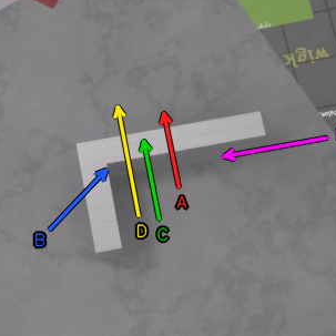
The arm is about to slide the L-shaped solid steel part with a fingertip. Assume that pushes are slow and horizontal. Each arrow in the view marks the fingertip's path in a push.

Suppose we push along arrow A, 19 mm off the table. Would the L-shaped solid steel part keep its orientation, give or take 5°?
No.
